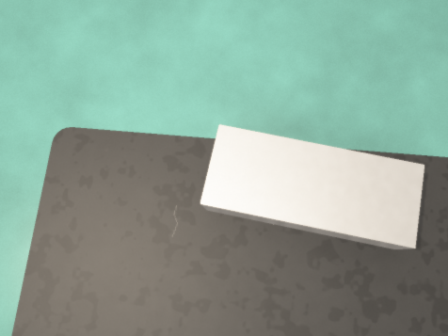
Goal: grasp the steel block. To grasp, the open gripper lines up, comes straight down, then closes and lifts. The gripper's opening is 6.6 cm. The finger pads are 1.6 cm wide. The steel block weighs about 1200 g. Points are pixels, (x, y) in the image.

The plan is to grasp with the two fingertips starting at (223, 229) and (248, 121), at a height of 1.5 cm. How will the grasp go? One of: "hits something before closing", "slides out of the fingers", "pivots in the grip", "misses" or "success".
pivots in the grip
